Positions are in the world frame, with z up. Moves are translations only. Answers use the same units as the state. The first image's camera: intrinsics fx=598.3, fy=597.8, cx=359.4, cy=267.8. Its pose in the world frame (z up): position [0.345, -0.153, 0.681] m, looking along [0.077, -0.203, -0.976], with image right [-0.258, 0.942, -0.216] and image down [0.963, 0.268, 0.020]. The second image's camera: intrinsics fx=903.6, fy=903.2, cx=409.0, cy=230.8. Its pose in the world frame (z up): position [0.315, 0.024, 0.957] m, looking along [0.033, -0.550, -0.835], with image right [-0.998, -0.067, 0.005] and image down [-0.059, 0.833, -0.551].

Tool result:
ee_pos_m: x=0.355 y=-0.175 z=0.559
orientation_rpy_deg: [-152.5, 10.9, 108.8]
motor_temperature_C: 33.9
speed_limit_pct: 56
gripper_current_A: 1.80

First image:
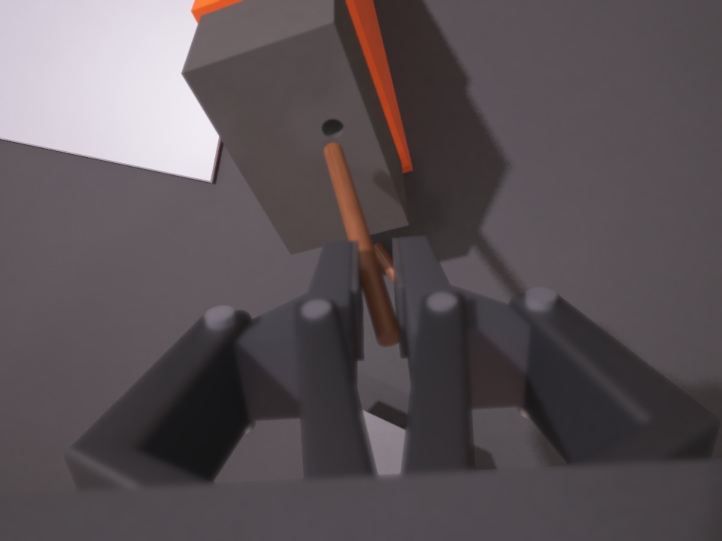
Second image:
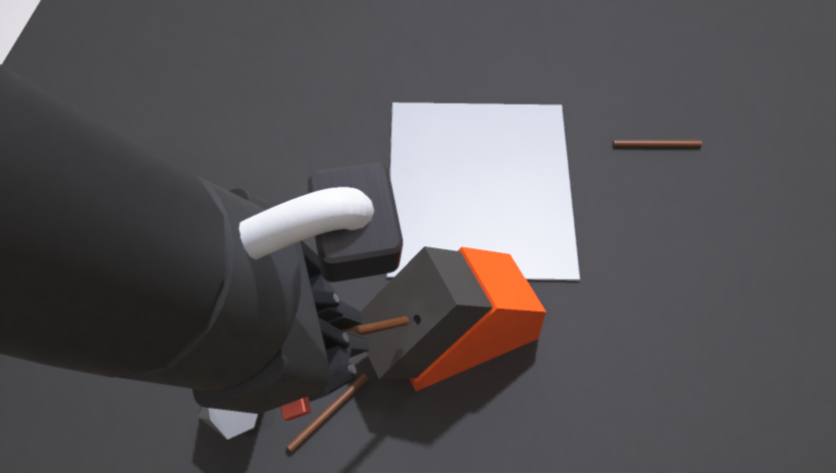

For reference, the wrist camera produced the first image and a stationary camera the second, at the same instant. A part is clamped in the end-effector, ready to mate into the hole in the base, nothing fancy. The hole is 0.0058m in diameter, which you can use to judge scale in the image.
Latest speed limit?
56%
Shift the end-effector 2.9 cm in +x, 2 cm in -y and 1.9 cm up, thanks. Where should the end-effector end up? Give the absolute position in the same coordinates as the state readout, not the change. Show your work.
Now at x=0.355 y=-0.175 z=0.559
Move by x=0.029 y=-0.020 z=0.019
x: 0.355 + 0.029 = 0.384
y: -0.175 - 0.020 = -0.195
z: 0.559 + 0.019 = 0.578
Final answer: x=0.384 y=-0.195 z=0.578
